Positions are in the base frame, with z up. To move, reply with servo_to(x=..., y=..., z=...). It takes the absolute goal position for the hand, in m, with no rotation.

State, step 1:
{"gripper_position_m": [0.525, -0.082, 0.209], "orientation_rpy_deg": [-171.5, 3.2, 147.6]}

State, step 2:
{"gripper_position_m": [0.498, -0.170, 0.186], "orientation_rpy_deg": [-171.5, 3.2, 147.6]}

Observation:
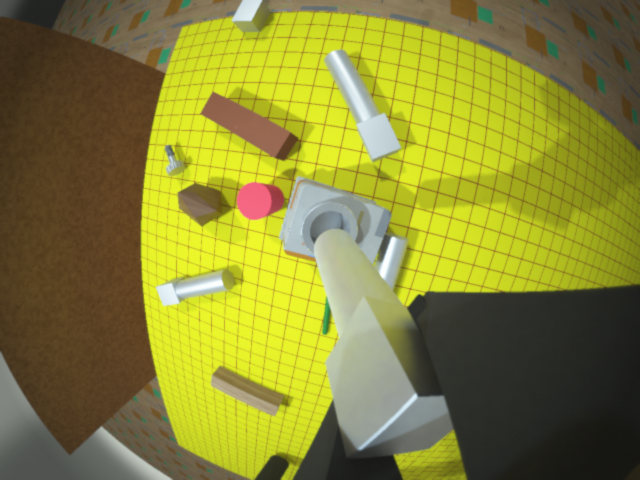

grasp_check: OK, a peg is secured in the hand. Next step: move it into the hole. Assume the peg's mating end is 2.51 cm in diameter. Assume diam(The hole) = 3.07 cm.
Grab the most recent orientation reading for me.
[-171.5, 3.2, 147.6]
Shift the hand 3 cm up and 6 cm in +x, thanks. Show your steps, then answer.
Now at [0.498, -0.170, 0.186]
Move by [0.060, 0.000, 0.030]
x: 0.498 + 0.060 = 0.558
y: -0.170 + 0.000 = -0.170
z: 0.186 + 0.030 = 0.216
Answer: servo_to(x=0.558, y=-0.170, z=0.216)
